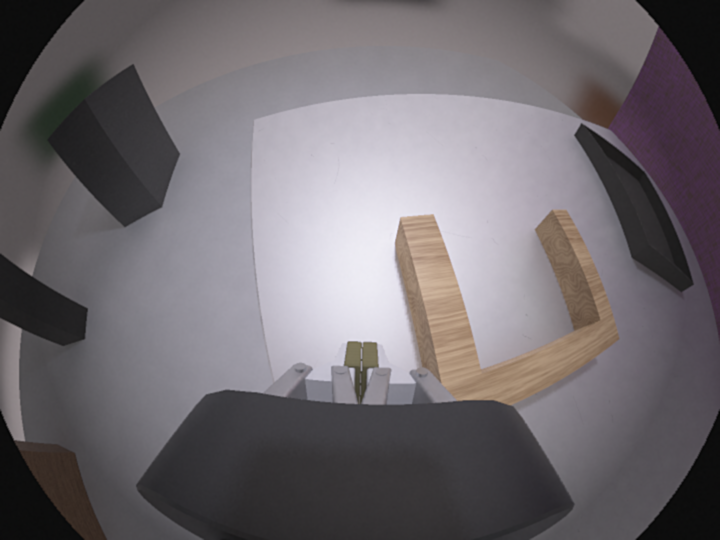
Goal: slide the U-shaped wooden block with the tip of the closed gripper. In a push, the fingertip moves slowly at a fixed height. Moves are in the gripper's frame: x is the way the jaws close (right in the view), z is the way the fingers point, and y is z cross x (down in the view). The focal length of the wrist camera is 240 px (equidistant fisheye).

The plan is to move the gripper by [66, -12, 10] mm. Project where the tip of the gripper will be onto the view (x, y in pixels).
[485, 332]

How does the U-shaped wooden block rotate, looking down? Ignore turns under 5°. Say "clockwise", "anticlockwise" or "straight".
straight

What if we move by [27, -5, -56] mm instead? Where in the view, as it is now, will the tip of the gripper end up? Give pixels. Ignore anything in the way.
[447, 455]

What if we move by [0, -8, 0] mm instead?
[361, 350]

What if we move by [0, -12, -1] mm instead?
[362, 342]

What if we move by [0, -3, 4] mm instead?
[361, 353]

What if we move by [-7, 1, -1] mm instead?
[346, 365]

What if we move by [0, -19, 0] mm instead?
[362, 329]
